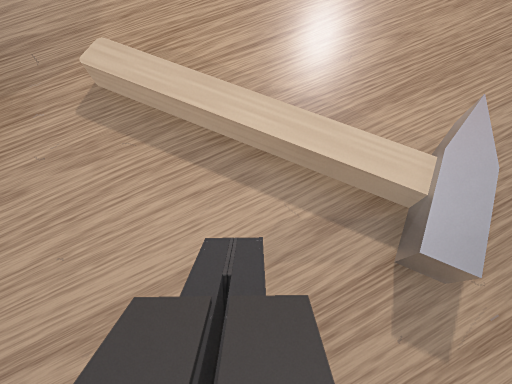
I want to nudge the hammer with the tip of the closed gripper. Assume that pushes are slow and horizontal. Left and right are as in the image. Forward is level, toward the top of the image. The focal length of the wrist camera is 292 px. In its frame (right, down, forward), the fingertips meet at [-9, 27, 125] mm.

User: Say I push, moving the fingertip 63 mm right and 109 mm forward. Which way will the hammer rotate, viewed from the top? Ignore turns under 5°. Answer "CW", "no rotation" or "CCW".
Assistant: CW

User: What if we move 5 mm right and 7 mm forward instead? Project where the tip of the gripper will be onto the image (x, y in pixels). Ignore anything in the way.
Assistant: [247, 240]
